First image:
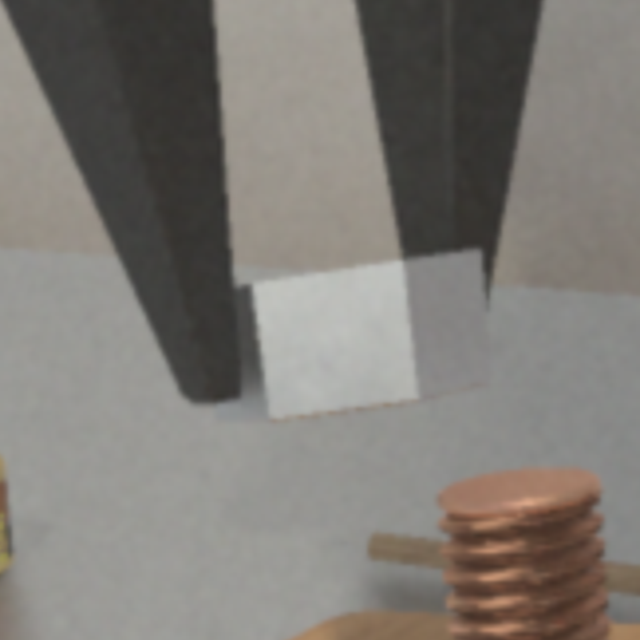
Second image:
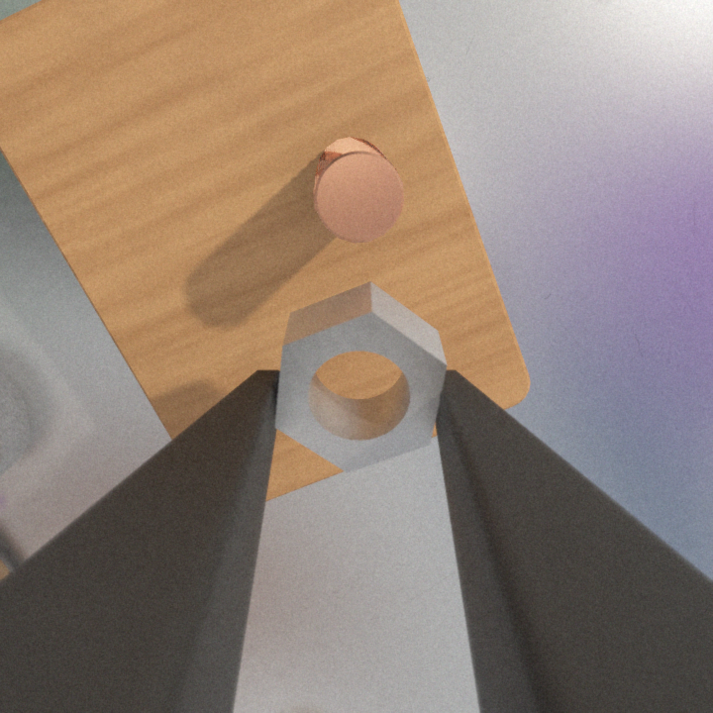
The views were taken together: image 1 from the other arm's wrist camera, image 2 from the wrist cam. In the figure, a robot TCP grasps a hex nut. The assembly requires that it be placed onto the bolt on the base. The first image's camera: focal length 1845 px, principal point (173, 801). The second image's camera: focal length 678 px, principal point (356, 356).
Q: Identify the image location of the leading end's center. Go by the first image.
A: (353, 403)

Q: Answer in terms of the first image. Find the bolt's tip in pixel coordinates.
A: (517, 484)

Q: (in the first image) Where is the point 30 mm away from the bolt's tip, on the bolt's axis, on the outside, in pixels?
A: (489, 152)

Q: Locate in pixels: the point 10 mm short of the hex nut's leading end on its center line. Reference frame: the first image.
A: (341, 306)

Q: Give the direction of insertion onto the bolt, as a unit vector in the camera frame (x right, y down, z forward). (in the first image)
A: [0.15, 0.93, 0.34]

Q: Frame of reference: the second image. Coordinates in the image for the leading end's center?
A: (358, 359)

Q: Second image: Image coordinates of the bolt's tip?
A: (359, 198)

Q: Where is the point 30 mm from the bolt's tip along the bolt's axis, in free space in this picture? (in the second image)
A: (370, 232)

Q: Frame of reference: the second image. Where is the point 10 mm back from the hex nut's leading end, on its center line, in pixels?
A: (358, 386)

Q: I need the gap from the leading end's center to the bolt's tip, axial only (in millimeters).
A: 6.1

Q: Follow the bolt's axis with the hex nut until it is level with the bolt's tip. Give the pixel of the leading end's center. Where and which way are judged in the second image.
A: (357, 346)

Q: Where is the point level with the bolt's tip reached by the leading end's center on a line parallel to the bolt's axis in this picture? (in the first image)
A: (359, 460)

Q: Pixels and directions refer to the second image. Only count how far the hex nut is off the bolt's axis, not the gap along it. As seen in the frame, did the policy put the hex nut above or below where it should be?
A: Below

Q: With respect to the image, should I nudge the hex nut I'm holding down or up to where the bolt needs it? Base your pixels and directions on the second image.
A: up

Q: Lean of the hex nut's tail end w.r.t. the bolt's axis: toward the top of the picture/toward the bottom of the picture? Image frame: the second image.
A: down

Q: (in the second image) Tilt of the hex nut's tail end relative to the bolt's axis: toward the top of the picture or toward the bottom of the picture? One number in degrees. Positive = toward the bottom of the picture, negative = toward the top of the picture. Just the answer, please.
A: 5

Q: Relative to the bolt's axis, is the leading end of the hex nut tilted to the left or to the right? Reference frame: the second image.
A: right

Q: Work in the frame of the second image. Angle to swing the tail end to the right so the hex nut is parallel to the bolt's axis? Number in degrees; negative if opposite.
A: 3

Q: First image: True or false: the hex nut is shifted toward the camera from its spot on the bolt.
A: False
